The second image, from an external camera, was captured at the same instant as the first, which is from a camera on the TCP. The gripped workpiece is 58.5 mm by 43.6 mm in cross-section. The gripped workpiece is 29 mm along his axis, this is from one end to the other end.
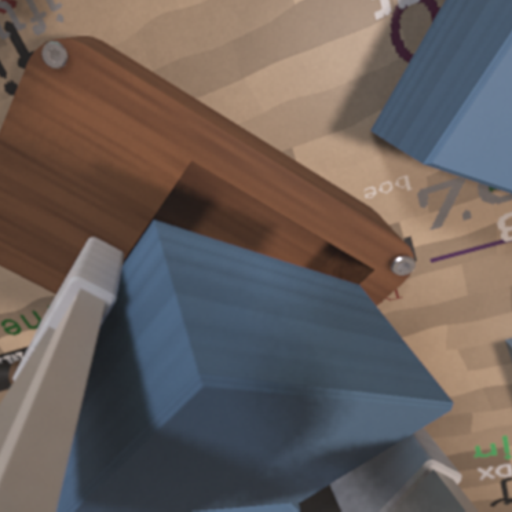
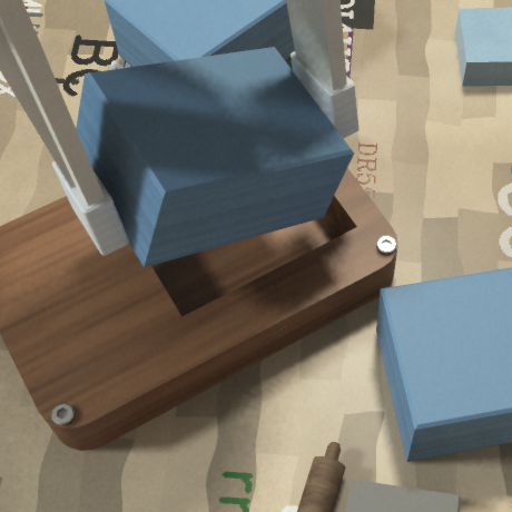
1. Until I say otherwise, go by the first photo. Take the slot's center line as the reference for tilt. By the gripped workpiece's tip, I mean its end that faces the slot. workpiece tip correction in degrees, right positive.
14.8

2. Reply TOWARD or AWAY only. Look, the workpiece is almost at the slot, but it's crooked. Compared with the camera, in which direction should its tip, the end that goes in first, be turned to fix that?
AWAY

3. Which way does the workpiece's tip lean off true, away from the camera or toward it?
Toward

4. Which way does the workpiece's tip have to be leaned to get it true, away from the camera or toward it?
Away

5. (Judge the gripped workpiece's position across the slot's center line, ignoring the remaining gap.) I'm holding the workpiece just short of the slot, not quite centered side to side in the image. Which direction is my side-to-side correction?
Rightward.

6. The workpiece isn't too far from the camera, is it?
No, it isn't.
